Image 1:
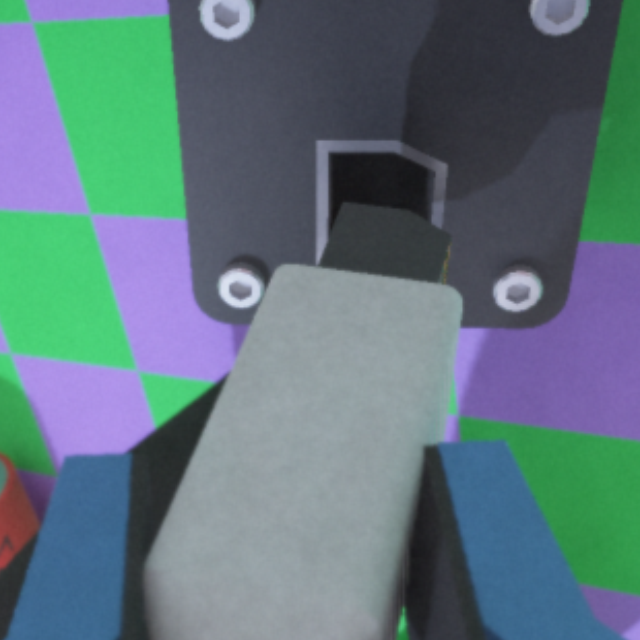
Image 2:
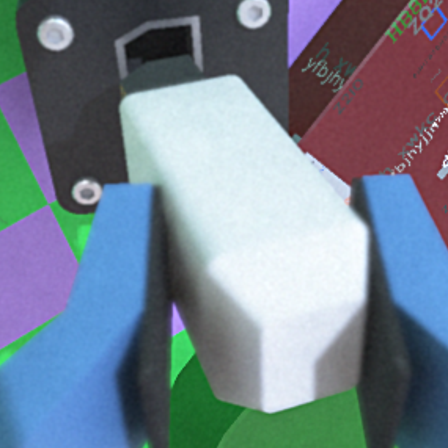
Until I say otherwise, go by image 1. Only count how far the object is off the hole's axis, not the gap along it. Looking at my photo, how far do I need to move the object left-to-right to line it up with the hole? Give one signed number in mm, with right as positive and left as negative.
-1 mm

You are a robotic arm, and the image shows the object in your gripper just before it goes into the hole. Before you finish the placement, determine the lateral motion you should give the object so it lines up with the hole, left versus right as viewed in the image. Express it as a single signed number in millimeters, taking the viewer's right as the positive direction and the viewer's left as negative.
-1 mm

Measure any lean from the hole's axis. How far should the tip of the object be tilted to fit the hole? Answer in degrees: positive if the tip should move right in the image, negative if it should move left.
-10.9°

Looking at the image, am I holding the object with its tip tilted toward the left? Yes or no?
No

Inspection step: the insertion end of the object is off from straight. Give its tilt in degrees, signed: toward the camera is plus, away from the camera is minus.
2.8°
